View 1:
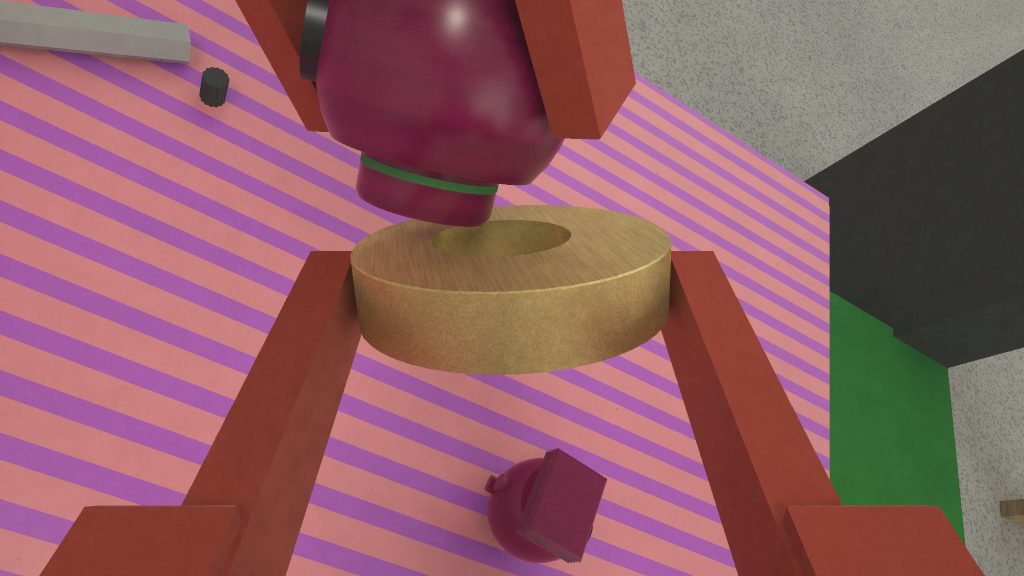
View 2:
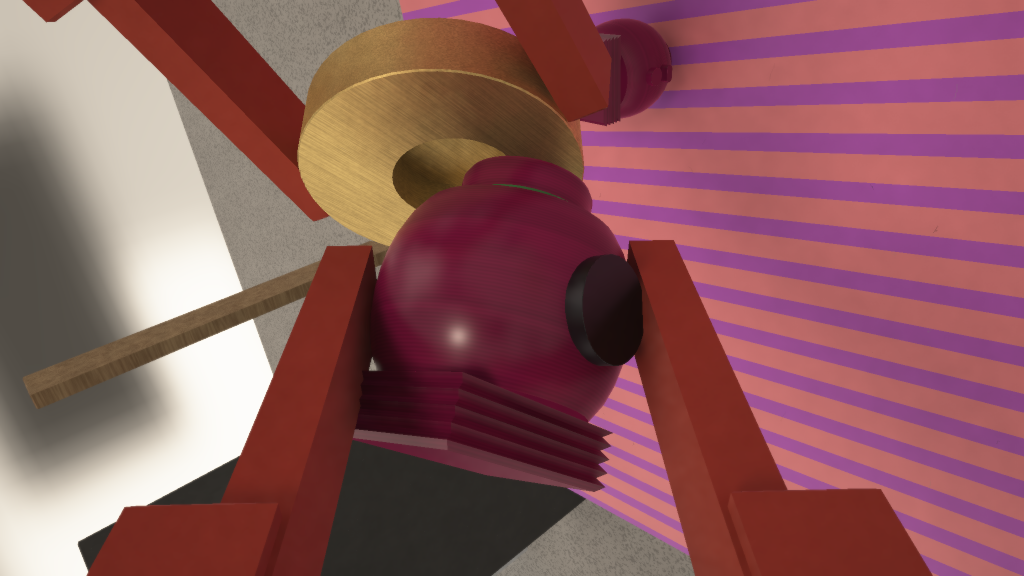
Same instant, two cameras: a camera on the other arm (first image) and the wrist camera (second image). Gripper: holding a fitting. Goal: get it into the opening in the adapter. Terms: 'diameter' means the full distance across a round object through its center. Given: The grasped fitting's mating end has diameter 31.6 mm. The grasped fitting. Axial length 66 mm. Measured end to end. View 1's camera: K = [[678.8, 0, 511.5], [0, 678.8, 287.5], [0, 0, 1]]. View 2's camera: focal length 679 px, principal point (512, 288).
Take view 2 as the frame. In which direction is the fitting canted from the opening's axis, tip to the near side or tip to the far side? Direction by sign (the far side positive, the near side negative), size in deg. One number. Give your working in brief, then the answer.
If it were straight, the fitting would be seen about 52° from end-on
It's seen about 63° from end-on
Its rear end leans 63 - 52 = 11° to the far side, so its tip points to the near side
So: -11

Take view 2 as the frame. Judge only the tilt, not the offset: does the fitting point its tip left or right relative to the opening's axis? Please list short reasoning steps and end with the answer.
Tip at (528, 188)
50 mm back along its center line: (485, 390)
If it were straight, that would be at (537, 382)
The difference has a component of 50.4 px left
At about 4.72 px/mm, that's 50.4 / 4.72 = 10.7 mm
Its rear end leans asin(10.7 / 50) = 12° that way, so its tip points right
So: Right

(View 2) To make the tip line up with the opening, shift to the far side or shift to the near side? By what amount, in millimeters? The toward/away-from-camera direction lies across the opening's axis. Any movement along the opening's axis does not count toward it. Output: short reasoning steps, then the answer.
View 2: tip at (528, 188), opening at (456, 181)
View 1: tip at (422, 207), opening at (501, 236)
Let g be the gap along the axis, d the offset away from view 2's camera, and s the offset to the right in view 2
s ≈ 17.9 mm
In view 2 it looks 1.1 mm out along the axis: 0.78 g + 0.63 d - 0.04 s = 1.1
In view 1 it looks 7.8 mm out along the axis: 0.97 g + 0.21 d + 0.14 s = 7.8
Solving: g = 6.6 mm, d = -5.3 mm
So: Far side, 5.3 mm
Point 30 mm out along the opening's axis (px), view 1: (494, 101)
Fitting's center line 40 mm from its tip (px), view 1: (460, 29)
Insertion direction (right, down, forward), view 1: [0.04, 0.94, 0.33]
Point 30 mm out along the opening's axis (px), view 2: (453, 284)
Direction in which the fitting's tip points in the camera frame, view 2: [0.19, -0.93, 0.32]
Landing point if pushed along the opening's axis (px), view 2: (527, 167)
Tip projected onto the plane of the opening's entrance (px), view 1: (425, 234)

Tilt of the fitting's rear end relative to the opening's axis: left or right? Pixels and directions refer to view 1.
Right

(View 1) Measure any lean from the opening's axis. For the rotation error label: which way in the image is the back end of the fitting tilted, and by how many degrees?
Right, 17°
